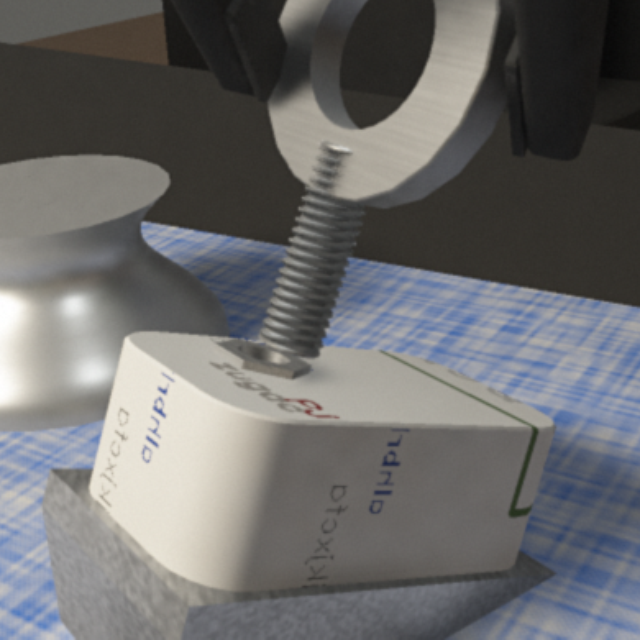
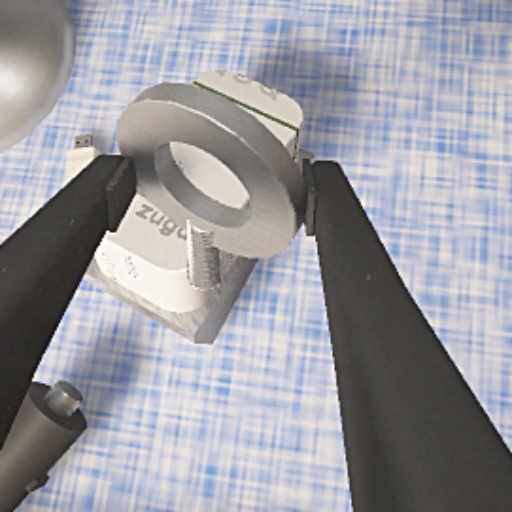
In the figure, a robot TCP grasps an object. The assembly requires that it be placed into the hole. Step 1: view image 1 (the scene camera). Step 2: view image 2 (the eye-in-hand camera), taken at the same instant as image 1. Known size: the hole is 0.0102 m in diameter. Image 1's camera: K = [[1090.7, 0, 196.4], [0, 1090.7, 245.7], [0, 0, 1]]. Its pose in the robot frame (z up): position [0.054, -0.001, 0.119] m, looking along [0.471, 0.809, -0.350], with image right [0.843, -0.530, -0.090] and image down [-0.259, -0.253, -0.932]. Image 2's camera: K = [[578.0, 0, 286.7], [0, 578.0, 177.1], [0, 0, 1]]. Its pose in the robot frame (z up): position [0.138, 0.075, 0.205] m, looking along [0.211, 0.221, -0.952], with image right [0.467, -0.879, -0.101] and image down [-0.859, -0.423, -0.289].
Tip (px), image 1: (288, 346)
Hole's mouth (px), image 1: (263, 354)
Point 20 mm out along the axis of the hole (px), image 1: (289, 255)
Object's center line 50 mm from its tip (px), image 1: (393, 19)
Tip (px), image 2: (204, 275)
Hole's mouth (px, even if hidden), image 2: (155, 177)
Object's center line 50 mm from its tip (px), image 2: (210, 165)
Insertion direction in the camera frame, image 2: [-0.08, 0.59, 0.80]
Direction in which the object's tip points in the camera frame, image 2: [-0.14, 0.59, 0.79]
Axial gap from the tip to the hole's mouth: 12.8 mm
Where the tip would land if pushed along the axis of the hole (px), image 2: (206, 294)
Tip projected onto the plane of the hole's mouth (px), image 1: (267, 426)
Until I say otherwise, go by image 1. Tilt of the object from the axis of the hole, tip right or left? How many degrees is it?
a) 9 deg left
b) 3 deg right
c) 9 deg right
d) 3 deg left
d
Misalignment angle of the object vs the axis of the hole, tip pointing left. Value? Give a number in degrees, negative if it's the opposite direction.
3
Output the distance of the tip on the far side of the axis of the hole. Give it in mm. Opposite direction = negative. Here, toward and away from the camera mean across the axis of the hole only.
-46.5
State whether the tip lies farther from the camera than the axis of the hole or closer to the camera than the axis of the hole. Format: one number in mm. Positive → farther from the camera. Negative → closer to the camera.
-46.5
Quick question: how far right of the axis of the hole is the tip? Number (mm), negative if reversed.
3.7
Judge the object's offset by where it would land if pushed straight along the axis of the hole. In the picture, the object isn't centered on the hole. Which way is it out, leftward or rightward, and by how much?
Rightward, 3.7 mm
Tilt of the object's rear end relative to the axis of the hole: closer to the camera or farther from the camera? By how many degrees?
Closer, 1 deg
